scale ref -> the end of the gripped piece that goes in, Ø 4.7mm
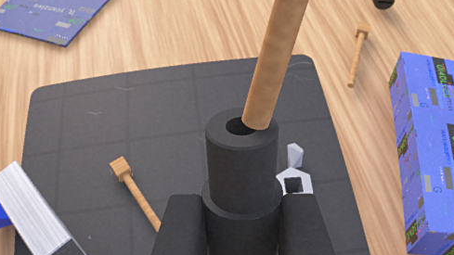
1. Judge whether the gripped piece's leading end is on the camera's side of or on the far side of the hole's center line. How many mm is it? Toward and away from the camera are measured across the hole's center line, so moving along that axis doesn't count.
0 mm
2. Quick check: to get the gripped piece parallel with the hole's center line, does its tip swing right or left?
Right
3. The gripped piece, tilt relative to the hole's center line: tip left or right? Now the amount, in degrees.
12.8 degrees left
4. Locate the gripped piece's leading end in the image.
[255, 121]
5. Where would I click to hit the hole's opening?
[241, 126]
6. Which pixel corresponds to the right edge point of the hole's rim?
[258, 126]
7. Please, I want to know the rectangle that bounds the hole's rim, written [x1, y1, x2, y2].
[225, 117, 258, 135]
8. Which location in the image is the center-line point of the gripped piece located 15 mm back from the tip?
[278, 43]
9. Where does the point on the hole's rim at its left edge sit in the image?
[225, 126]
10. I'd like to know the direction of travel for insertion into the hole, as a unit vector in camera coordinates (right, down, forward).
[0.00, 0.68, 0.73]
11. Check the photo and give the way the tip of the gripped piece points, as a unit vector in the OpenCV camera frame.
[-0.22, 0.66, 0.71]
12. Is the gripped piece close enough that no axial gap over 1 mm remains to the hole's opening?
Yes
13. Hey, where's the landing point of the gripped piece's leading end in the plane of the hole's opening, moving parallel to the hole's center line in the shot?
[255, 124]
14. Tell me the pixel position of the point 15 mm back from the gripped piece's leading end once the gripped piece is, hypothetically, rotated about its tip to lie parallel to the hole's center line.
[256, 40]
